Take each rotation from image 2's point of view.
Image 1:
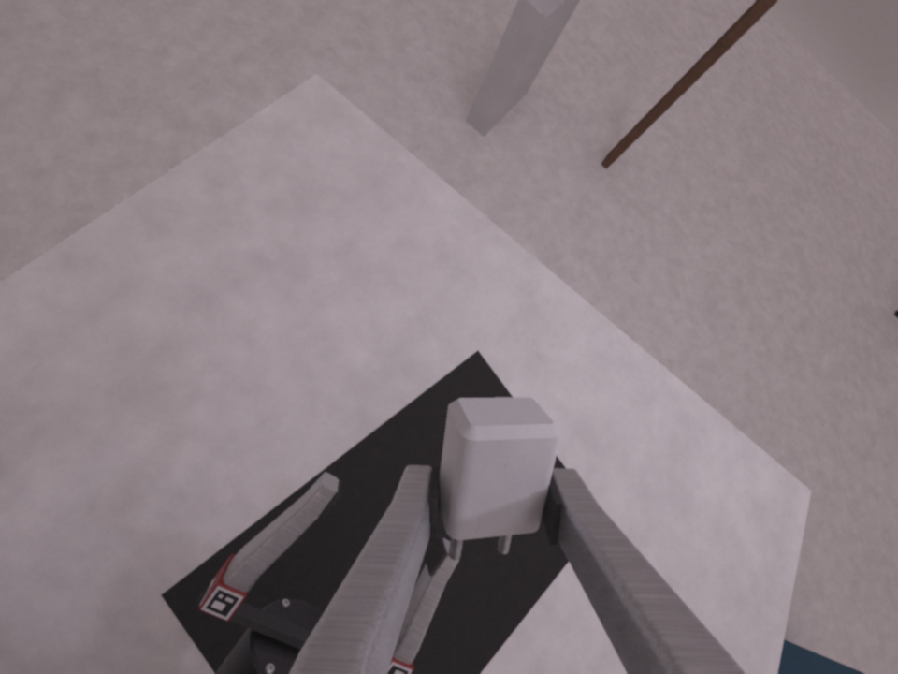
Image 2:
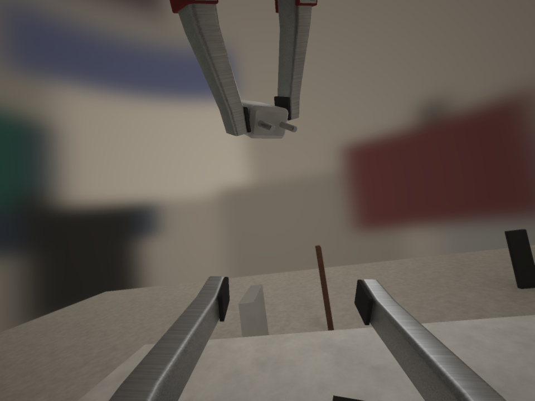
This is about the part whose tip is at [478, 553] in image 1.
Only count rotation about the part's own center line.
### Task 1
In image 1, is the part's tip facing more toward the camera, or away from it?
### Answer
Away

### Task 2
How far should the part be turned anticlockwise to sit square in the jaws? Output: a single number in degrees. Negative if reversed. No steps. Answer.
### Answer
14

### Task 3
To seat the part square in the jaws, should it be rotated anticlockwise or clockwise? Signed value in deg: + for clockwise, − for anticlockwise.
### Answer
-14
